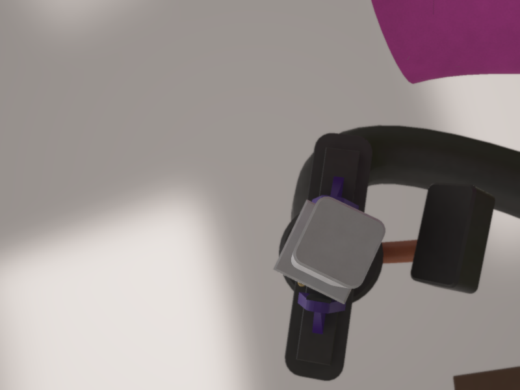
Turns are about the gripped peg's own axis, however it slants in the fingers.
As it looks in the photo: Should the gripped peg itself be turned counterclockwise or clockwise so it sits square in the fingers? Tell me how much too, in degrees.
17° counterclockwise

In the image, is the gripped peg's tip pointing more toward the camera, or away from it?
toward
